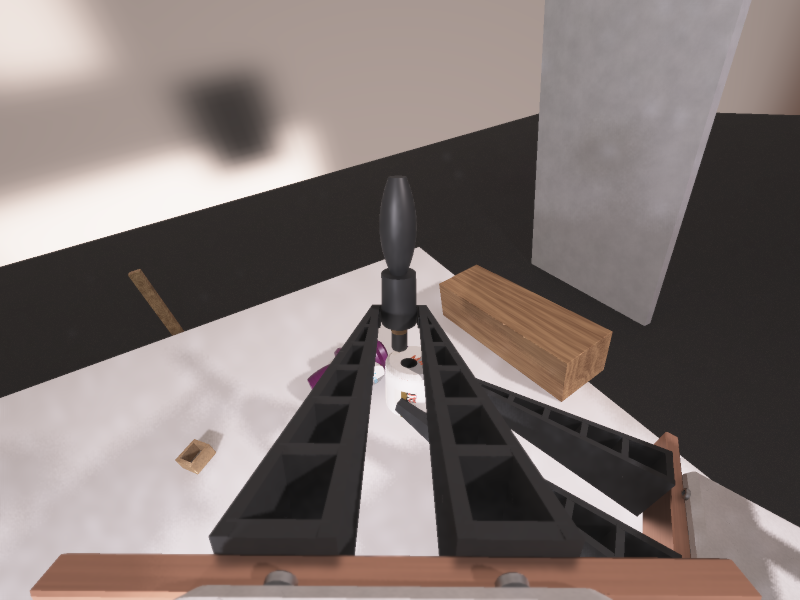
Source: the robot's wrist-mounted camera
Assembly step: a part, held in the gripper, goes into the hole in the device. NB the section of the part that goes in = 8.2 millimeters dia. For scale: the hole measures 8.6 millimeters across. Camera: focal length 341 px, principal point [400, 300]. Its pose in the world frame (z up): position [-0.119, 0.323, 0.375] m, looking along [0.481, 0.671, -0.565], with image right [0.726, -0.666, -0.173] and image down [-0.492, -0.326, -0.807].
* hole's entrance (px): [408, 362]
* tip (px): [399, 347]
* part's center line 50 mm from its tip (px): [398, 255]
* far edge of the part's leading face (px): [399, 343]
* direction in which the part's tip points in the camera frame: [0.01, 0.89, 0.45]
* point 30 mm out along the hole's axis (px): [410, 312]
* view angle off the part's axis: 55°
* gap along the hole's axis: 9.5 mm
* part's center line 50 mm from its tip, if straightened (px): [400, 254]
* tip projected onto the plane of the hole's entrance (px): [399, 362]
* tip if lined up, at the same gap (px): [409, 347]
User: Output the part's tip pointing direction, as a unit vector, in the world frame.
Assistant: [-0.21, 0.01, -0.98]
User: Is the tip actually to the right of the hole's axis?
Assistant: no
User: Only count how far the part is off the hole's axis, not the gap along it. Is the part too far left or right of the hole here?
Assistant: left
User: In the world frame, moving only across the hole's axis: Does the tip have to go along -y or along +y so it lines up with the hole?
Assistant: -y
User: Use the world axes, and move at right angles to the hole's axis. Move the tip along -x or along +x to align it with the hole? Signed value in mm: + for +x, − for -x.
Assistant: 3.5
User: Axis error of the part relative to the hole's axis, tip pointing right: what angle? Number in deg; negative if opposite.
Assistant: 1
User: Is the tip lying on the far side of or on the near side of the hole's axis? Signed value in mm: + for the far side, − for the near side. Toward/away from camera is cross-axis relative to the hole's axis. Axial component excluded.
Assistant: 0.0
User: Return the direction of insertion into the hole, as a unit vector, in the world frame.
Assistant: [-0.24, 0.00, -0.97]
